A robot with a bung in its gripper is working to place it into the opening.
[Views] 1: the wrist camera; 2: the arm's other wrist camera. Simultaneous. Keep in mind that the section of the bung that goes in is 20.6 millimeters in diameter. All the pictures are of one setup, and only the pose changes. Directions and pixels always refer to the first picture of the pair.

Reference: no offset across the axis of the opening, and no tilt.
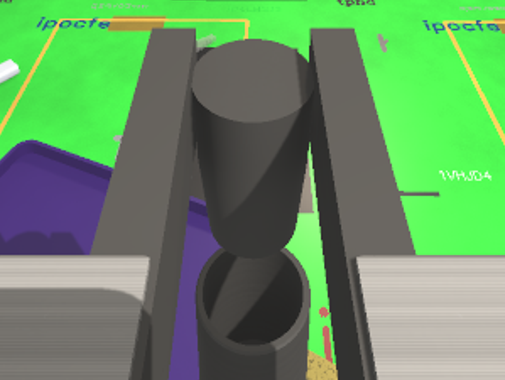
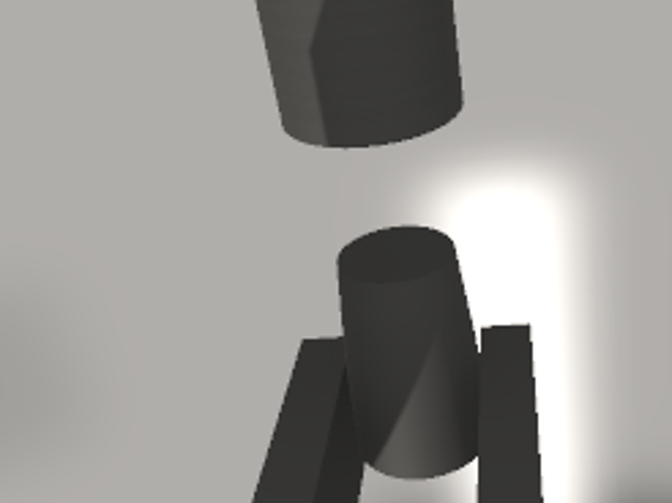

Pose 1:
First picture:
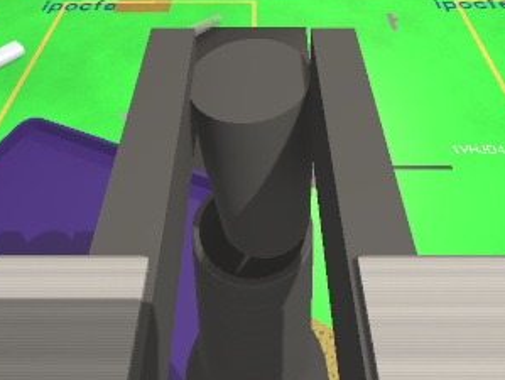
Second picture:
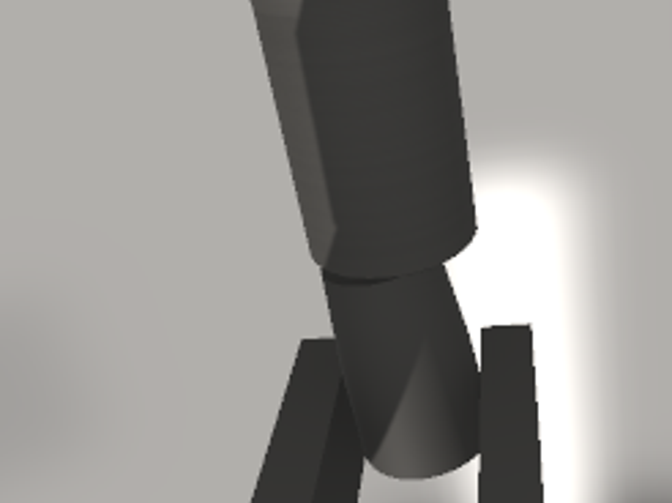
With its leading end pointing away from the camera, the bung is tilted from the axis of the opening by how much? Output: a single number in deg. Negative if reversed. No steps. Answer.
0
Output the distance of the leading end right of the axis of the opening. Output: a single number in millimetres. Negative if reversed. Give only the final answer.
2.8
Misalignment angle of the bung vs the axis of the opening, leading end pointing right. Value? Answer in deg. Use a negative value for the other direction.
4

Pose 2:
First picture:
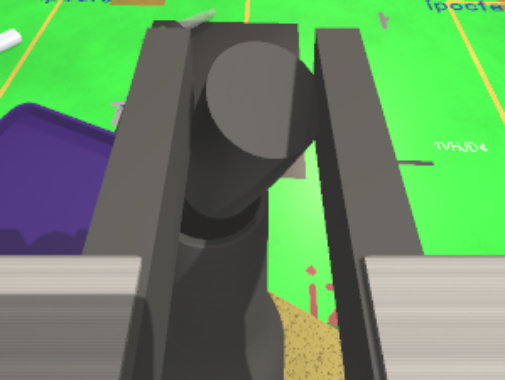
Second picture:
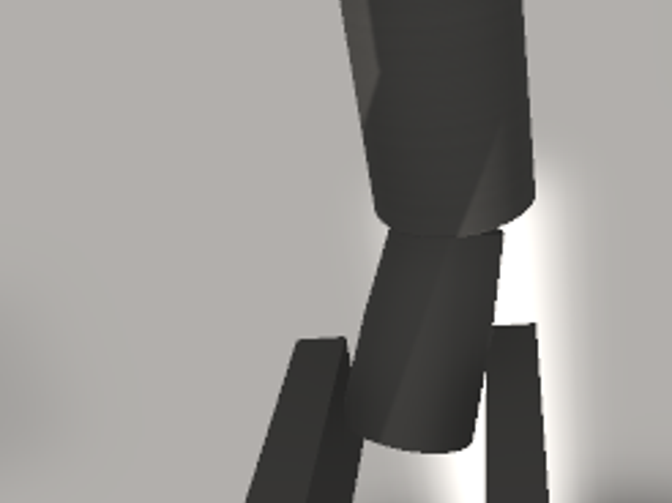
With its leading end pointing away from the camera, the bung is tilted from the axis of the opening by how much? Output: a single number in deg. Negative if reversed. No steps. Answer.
21
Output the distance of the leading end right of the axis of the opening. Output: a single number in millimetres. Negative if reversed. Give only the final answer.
1.4
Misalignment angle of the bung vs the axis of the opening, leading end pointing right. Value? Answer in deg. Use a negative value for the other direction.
-15

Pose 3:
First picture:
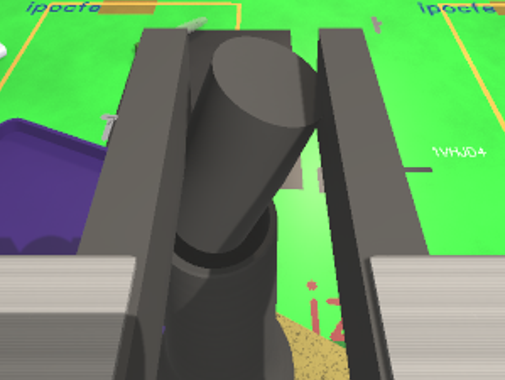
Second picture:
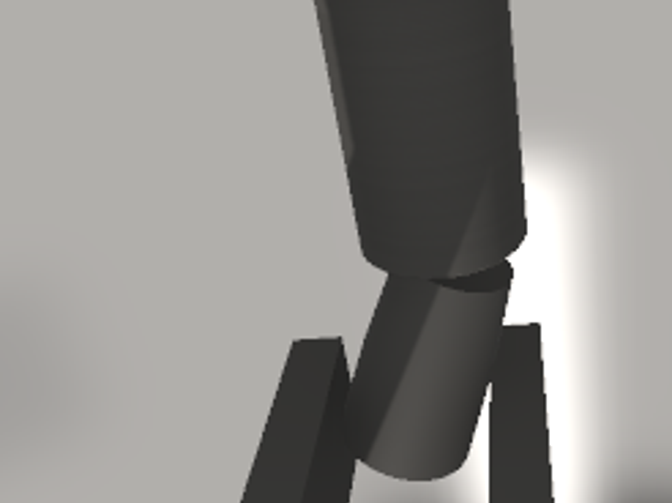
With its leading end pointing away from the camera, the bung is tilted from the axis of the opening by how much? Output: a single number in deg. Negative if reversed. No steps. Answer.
3
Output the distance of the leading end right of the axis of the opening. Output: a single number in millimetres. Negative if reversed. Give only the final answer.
-1.6
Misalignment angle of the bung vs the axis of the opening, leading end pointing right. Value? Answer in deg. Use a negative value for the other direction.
-21

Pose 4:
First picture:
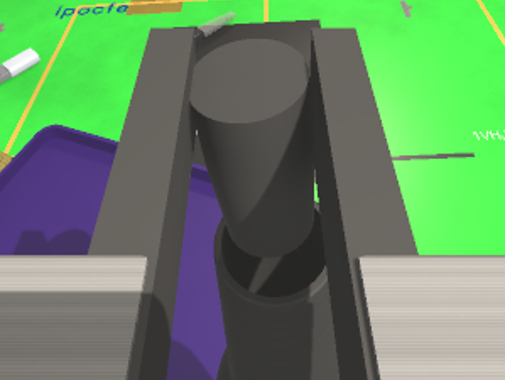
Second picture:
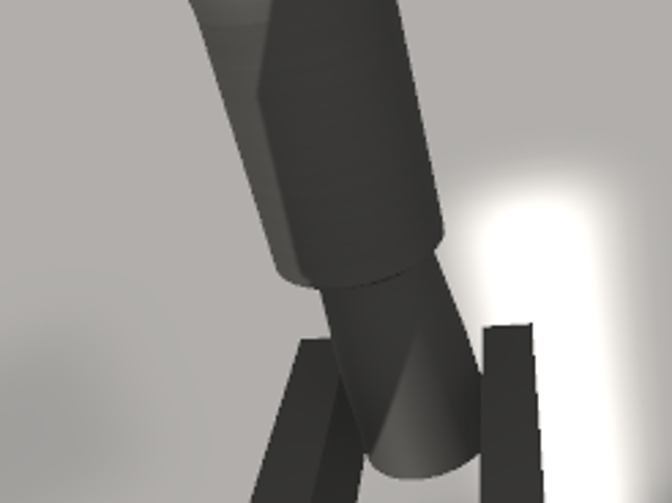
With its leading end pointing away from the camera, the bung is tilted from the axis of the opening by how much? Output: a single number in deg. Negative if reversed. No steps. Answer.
-1
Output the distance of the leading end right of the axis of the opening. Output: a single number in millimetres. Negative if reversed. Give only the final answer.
-0.5
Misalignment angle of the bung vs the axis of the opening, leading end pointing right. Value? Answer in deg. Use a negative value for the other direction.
3
